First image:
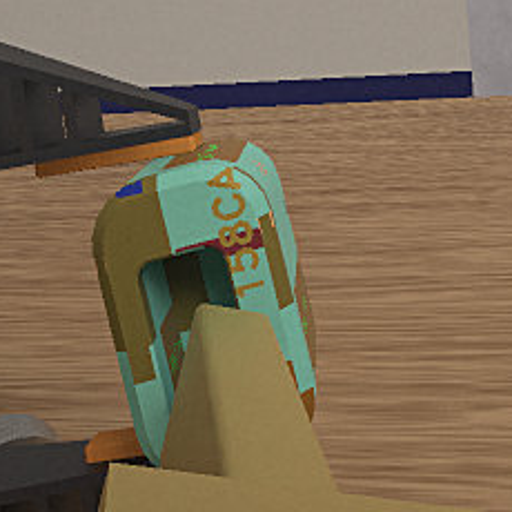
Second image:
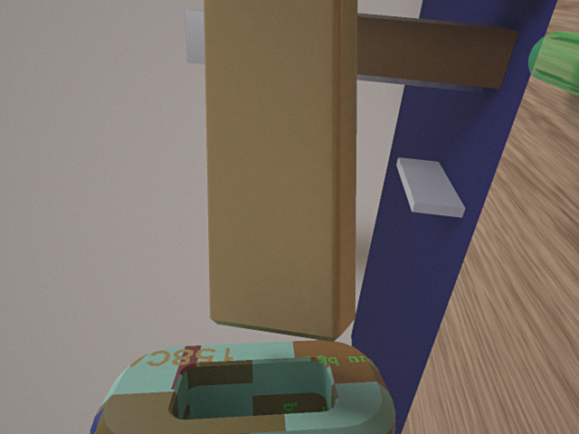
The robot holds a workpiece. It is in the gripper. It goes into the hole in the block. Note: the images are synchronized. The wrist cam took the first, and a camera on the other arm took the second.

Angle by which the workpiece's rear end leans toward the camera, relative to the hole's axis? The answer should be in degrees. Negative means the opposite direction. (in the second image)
-9
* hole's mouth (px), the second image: (255, 384)
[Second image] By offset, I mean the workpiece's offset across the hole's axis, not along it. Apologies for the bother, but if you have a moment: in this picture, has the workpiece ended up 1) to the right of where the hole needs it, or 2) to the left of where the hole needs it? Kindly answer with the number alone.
1
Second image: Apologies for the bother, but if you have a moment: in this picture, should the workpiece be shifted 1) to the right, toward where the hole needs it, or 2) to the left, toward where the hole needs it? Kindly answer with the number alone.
2
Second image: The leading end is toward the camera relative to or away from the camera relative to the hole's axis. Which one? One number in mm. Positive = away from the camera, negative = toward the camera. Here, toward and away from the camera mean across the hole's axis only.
2.1
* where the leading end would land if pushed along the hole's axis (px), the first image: (221, 363)
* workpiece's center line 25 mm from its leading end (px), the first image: (232, 484)
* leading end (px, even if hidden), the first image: (215, 386)
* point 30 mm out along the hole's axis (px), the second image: (246, 152)
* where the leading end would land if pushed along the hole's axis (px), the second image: (283, 373)
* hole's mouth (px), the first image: (197, 337)
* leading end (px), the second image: (282, 324)
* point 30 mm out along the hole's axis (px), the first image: (155, 446)
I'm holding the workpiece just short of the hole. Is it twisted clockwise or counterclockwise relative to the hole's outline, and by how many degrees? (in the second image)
Clockwise, 27 degrees.
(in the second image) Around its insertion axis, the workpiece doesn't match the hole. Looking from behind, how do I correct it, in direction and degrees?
Counter-clockwise by 27°
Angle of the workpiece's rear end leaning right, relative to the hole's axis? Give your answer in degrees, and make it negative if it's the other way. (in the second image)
1
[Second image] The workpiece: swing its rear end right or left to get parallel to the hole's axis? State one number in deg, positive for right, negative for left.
-1
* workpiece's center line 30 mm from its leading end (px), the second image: (280, 91)
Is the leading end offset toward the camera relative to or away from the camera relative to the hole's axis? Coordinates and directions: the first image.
away
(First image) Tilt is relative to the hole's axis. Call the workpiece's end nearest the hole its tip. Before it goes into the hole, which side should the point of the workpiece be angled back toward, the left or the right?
It should be angled back toward the right.
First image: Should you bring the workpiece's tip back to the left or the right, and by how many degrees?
The right, 8°
